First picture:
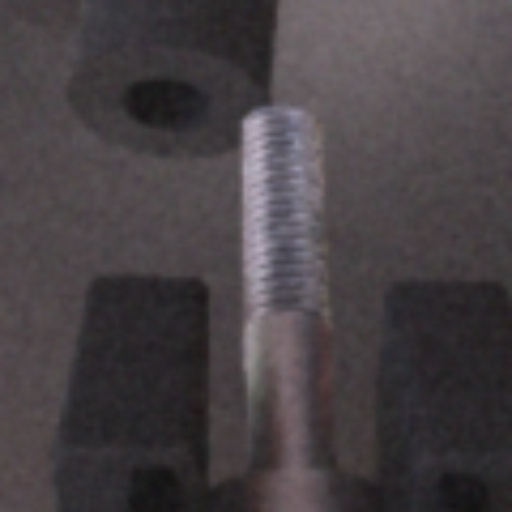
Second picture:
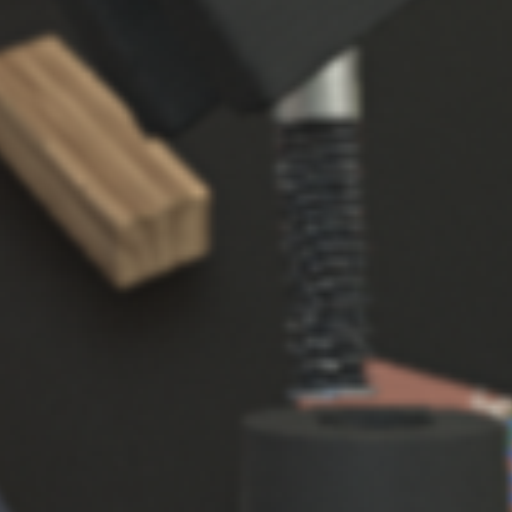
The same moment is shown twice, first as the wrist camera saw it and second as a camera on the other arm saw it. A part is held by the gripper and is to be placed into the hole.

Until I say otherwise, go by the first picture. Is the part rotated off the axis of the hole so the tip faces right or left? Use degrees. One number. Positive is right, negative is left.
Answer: -5
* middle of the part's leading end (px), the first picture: (281, 124)
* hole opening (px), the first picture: (167, 105)
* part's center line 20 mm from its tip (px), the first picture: (287, 305)
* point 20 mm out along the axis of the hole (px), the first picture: (144, 284)
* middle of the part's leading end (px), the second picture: (334, 396)
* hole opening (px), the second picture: (373, 420)
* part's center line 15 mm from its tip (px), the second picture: (321, 210)
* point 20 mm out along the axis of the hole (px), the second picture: (362, 154)
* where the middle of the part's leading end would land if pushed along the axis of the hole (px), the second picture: (334, 402)
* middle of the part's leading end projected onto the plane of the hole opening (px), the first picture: (281, 120)
